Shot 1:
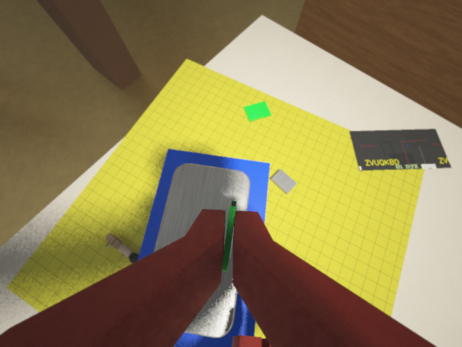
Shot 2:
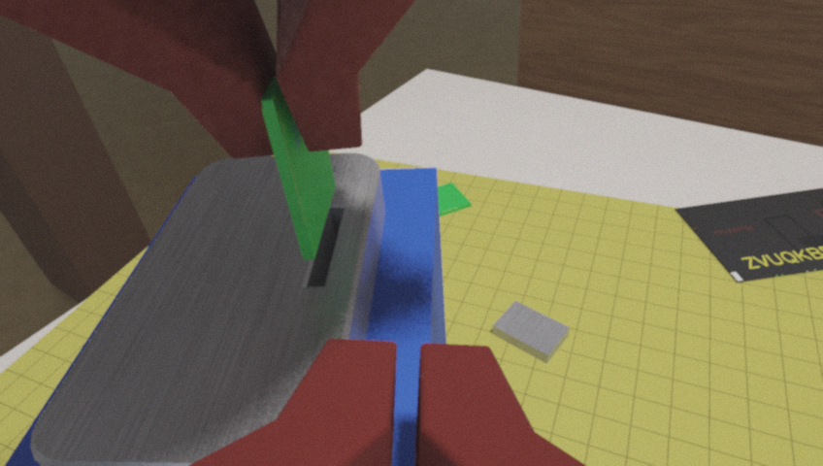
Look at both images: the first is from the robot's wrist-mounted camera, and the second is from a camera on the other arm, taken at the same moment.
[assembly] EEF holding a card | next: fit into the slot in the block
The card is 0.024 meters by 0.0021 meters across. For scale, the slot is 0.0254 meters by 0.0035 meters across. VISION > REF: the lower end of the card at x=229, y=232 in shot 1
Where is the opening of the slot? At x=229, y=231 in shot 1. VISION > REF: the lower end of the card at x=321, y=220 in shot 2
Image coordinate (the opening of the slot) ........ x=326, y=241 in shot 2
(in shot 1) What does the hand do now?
It's lined up and straight, so push it straight in.
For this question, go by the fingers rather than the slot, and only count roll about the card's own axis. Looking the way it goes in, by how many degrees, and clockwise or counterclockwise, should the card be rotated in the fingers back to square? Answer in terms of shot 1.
It should be rotated 6° counterclockwise back to square.
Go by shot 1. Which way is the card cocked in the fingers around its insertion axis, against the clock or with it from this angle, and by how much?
With the clock, 6°
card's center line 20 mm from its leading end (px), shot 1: x=229, y=233
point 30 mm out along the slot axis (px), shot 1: x=229, y=232
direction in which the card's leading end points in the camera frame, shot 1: [0.00, 0.30, 0.95]
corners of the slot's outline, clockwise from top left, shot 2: x=328, y=205, x=344, y=205, x=323, y=284, x=305, y=284
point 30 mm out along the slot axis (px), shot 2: x=296, y=110
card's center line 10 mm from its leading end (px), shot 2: x=311, y=178
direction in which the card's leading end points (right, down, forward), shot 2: [0.08, 0.77, 0.63]
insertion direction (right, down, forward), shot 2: [0.08, 0.77, 0.63]
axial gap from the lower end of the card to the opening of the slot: 6.0 mm
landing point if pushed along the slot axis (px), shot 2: x=326, y=243
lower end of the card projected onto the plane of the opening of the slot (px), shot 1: x=229, y=232
